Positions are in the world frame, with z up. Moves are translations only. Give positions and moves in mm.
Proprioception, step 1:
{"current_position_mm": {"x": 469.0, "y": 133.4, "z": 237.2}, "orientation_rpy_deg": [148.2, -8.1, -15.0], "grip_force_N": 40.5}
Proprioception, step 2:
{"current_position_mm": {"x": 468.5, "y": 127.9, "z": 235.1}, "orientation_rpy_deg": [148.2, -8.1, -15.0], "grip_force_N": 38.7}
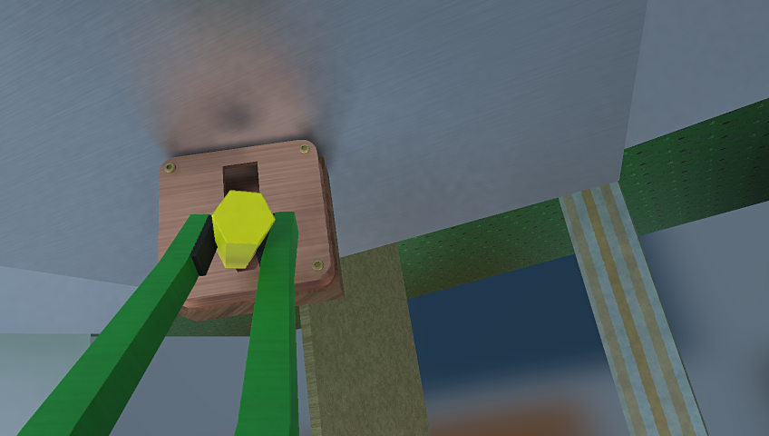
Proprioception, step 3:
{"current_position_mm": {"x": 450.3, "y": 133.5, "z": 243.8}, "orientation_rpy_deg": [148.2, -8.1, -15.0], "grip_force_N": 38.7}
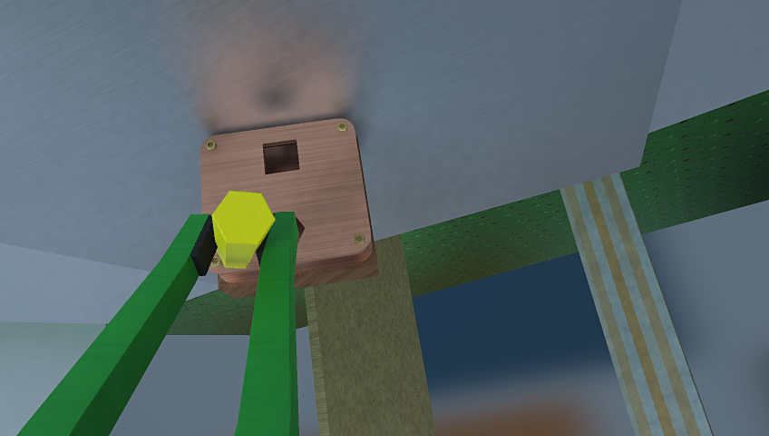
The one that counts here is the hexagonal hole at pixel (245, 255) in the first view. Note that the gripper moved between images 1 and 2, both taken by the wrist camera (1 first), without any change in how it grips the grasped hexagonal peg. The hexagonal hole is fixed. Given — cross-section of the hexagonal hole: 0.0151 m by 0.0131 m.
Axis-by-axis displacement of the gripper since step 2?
{"x": -18.2, "y": 5.6, "z": 8.7}
